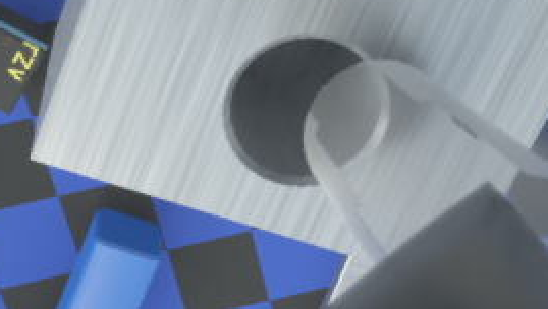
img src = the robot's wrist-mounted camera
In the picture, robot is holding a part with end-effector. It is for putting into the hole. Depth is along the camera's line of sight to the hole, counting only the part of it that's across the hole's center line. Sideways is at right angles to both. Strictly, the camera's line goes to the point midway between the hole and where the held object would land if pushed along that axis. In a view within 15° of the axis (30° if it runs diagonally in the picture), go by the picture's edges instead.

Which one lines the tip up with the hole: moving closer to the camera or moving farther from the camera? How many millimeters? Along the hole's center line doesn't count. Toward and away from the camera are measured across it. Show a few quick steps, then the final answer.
Tip at (376, 132), hole at (306, 112)
Gap along the axis ≈ 6.7 mm
Pushed straight in, it lands at (369, 117)
Its miss has a component of 27.6 px farther from the camera
Scale that way ≈ 4.88 px/mm
Offset = 27.6 / 4.88 = 5.7 mm
Answer: 5.7 mm closer
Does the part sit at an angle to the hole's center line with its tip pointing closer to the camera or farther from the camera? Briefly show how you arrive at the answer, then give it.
Tip at (376, 132)
30 mm back along its center line: (424, 183)
If it were straight, that would be at (414, 216)
The difference has a component of 25.2 px closer to the camera
At about 5.57 px/mm, that's 25.2 / 5.57 = 4.5 mm
Its rear end leans asin(4.5 / 30) = 9° that way, so its tip points farther from the camera
Answer: farther
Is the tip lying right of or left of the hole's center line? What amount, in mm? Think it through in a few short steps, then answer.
Tip at (376, 132), hole at (306, 112)
Gap along the axis ≈ 6.7 mm
Pushed straight in, it lands at (369, 117)
Its miss has a component of 56.9 px right
Scale that way ≈ 5.47 px/mm
Offset = 56.9 / 5.47 = 10.4 mm
Answer: 10.4 mm right
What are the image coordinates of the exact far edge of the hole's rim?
(332, 174)
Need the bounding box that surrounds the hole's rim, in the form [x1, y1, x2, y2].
[230, 40, 382, 179]
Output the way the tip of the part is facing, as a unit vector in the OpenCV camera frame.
[-0.13, -0.25, 0.96]
